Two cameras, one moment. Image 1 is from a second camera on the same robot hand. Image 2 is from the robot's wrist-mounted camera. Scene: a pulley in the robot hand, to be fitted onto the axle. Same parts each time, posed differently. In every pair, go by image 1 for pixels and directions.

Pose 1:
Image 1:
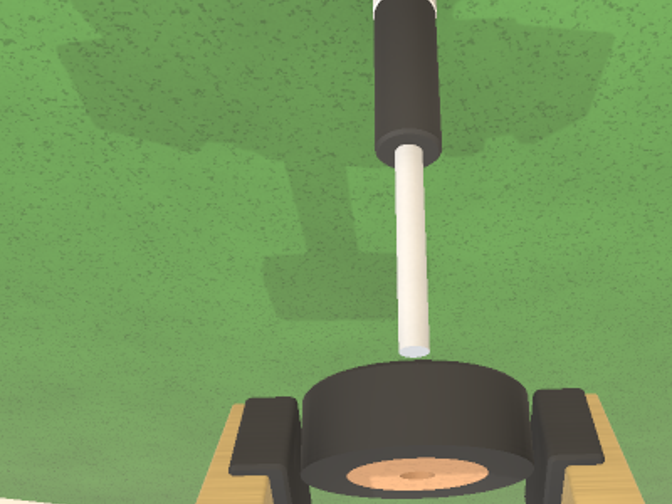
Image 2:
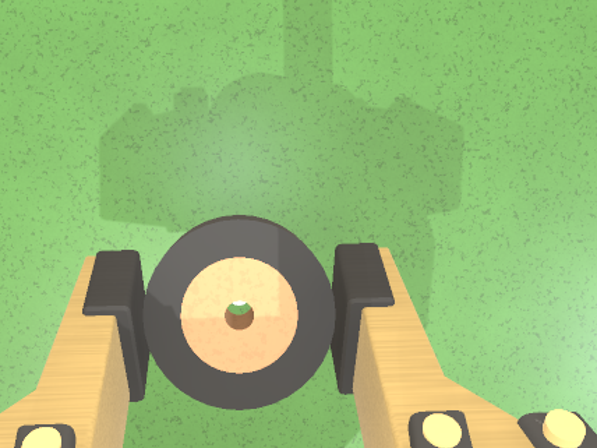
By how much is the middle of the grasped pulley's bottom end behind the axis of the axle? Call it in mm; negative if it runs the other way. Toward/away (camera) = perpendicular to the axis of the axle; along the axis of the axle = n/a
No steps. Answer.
0
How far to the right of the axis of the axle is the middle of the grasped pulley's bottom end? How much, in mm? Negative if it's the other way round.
0
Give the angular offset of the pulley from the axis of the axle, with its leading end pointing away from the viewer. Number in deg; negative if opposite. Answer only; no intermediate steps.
0.0
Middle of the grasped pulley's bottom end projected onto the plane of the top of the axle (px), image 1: x=414, y=351
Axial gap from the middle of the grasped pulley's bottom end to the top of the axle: 8 mm

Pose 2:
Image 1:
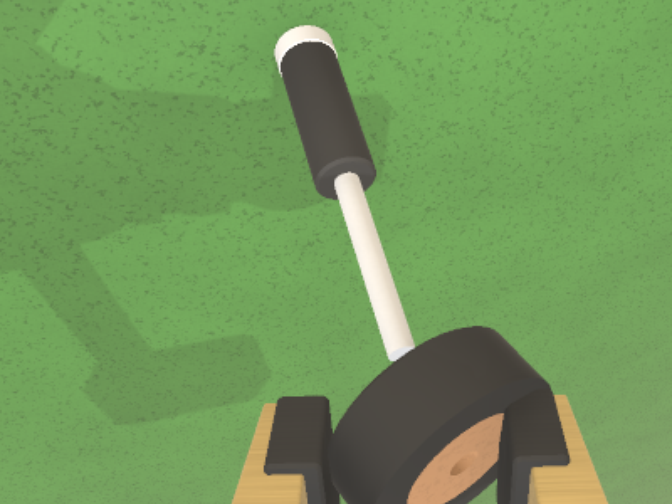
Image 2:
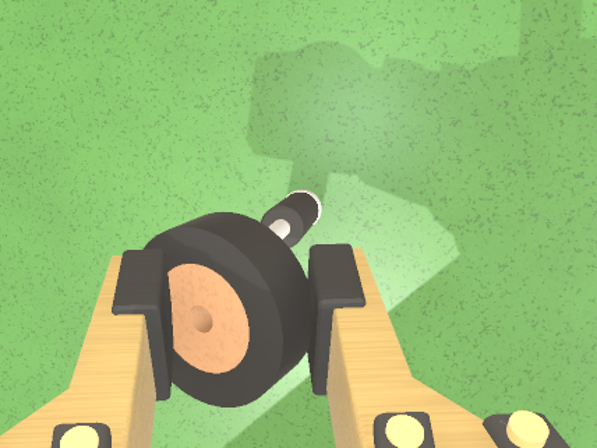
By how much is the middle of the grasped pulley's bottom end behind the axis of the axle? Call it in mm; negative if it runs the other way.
-5
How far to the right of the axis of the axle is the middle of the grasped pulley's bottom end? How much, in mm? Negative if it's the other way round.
-1
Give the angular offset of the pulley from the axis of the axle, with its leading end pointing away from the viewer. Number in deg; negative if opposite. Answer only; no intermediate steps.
4.2
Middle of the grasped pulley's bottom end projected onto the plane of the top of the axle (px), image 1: x=395, y=343
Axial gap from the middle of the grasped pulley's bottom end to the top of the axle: 11 mm

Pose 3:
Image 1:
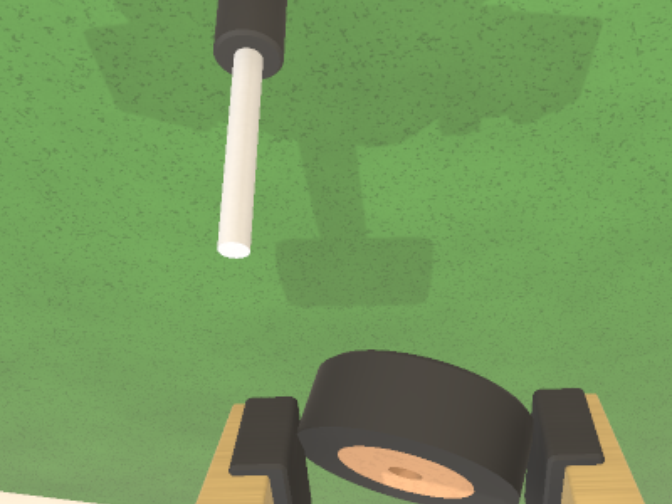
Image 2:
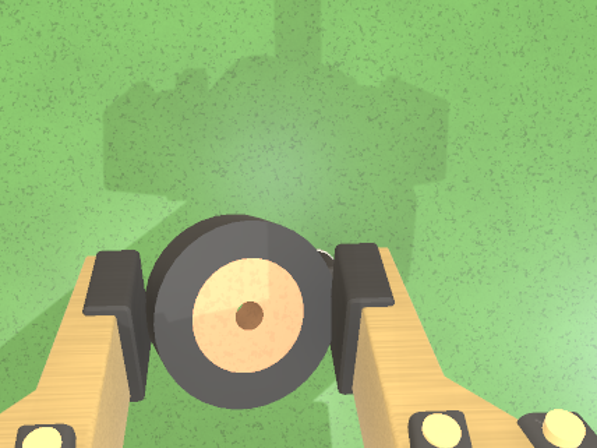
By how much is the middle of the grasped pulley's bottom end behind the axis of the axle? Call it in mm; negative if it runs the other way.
7
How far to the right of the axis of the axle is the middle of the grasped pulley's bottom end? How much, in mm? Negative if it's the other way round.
29
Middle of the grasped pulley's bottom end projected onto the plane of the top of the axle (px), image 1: x=421, y=277
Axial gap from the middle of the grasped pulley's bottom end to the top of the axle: 21 mm
